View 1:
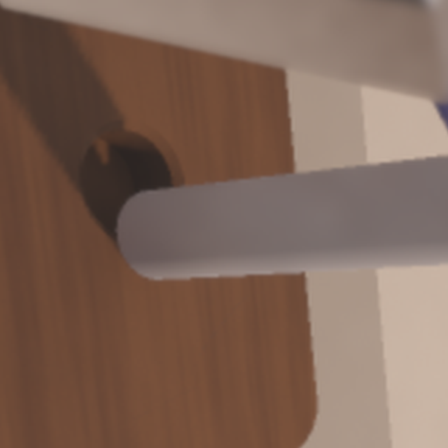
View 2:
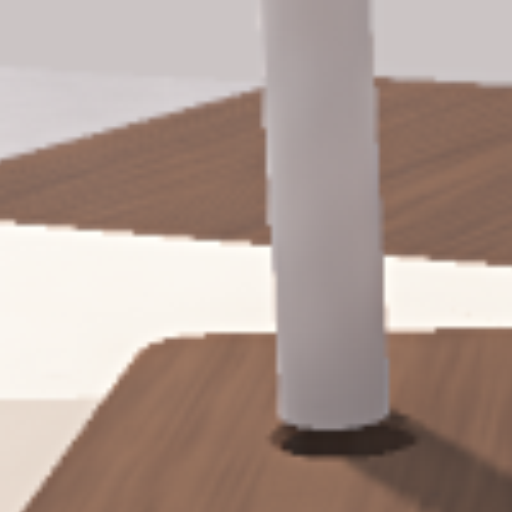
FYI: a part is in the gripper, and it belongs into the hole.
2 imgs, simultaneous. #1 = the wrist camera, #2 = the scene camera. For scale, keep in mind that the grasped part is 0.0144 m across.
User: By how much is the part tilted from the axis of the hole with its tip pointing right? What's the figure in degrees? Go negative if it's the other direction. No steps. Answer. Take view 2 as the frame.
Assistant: -1
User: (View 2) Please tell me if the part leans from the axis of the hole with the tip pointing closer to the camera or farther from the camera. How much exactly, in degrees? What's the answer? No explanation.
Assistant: Farther, 1°
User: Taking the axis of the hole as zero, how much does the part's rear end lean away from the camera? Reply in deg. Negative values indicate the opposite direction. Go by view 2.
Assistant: -1
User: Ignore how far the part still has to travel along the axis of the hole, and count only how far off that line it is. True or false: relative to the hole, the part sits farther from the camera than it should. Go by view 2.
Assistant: True
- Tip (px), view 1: (155, 235)
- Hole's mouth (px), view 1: (134, 183)
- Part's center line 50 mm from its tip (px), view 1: (377, 216)
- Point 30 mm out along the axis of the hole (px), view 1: (262, 169)
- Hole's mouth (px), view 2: (348, 433)
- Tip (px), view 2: (335, 412)
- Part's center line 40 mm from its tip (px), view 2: (320, 109)
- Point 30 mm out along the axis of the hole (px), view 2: (333, 201)
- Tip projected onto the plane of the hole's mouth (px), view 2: (335, 414)
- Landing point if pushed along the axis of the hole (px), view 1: (154, 235)
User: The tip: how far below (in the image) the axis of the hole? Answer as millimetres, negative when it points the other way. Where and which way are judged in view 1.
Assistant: 8
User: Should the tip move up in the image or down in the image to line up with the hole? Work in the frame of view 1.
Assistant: Up
